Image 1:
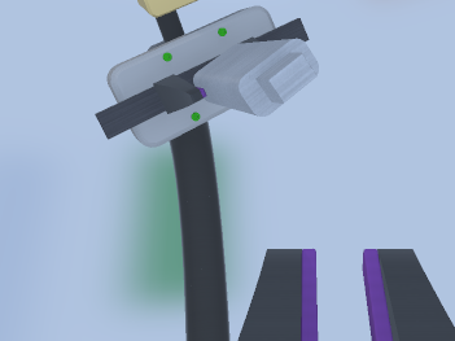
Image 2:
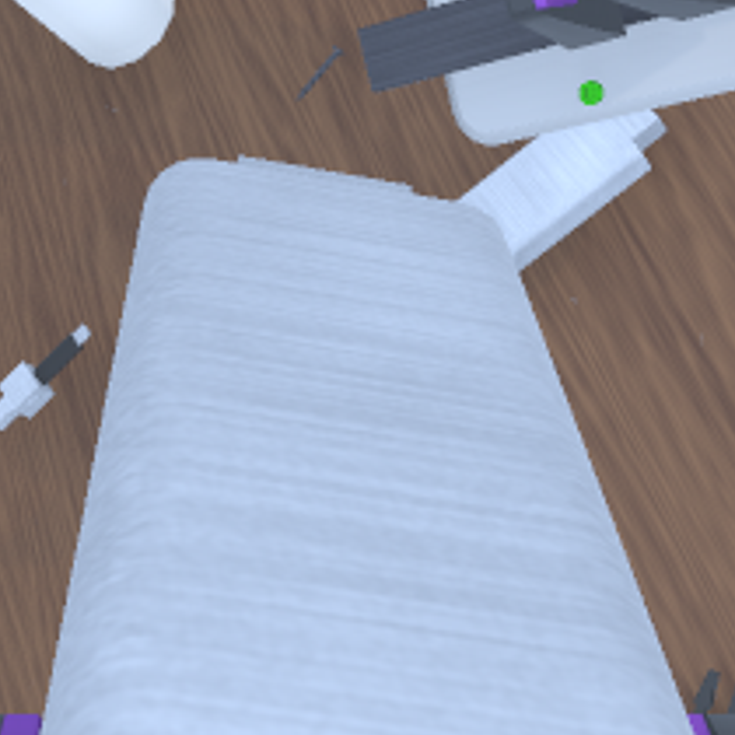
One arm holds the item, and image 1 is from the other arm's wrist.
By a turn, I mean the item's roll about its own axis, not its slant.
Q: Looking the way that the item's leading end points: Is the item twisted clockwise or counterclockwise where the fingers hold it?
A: Clockwise
